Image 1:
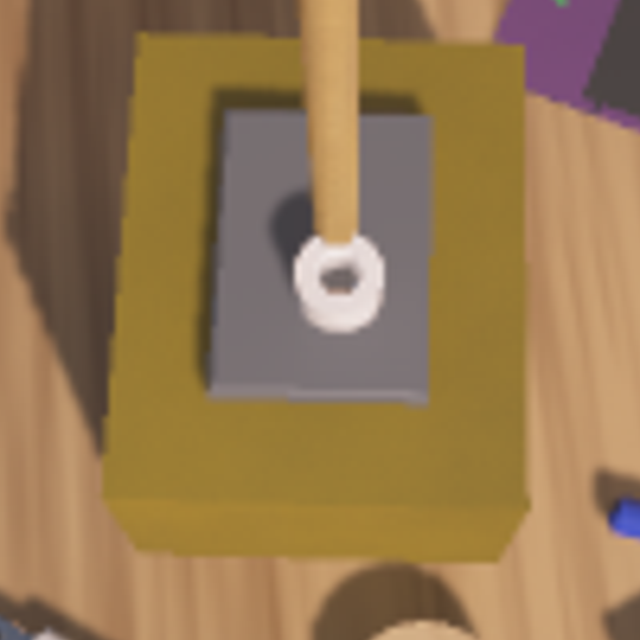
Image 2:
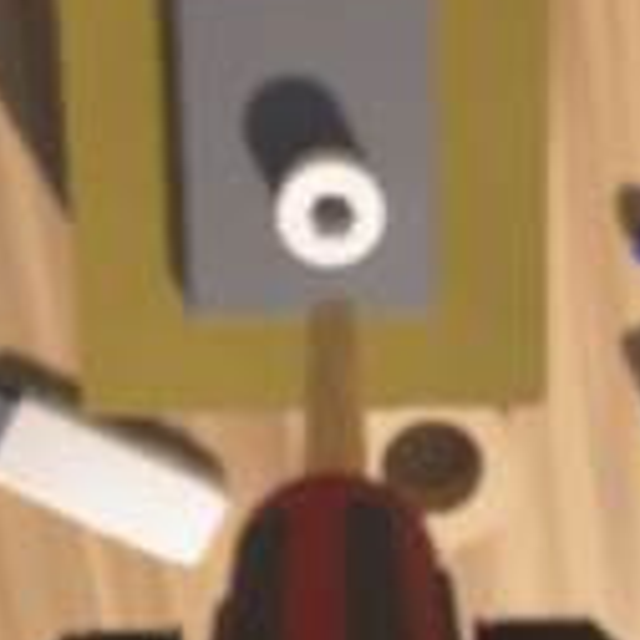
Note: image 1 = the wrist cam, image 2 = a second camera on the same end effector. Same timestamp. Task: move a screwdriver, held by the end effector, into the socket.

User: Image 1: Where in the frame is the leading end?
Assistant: [336, 229]
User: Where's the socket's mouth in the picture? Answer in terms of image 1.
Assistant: [339, 272]
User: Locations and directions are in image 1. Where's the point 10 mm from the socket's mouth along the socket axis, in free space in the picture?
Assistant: [339, 250]
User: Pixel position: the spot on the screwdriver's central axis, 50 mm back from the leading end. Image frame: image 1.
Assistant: [329, 39]
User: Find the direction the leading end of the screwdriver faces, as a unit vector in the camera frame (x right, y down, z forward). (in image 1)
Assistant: [0.01, 0.42, 0.91]
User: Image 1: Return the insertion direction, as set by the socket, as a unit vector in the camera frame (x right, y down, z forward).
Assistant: [-0.01, 0.36, 0.93]
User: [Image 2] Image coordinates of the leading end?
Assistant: [334, 318]
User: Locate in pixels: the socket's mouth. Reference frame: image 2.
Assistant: [330, 214]
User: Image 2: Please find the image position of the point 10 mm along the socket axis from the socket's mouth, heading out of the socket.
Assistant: [332, 236]
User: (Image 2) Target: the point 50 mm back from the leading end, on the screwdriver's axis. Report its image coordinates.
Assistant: [334, 455]
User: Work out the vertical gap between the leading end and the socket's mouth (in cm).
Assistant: 3.05 cm
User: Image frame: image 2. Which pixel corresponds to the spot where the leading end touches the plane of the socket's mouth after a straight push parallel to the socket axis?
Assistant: [329, 245]
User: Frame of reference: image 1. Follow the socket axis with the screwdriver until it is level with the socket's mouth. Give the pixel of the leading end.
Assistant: [336, 298]
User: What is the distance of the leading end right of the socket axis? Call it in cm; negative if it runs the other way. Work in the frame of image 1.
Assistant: -0.04
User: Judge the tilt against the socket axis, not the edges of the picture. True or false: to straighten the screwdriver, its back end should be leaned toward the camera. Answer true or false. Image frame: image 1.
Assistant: true
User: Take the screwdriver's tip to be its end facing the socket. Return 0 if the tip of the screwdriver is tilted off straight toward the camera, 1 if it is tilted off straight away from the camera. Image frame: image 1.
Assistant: 0
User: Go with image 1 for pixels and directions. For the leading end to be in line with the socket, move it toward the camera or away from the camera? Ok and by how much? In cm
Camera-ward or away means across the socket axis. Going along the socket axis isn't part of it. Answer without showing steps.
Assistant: away, 0.41 cm
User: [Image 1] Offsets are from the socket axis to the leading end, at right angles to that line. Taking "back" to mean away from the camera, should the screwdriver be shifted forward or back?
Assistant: back
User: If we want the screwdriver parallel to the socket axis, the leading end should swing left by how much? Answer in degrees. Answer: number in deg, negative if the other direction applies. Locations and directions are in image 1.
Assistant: +1.0
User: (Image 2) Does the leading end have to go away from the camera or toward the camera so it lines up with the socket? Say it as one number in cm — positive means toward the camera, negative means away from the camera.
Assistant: +0.41
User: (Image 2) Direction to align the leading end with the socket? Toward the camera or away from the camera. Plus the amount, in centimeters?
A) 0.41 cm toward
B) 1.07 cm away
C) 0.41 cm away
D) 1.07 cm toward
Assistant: A
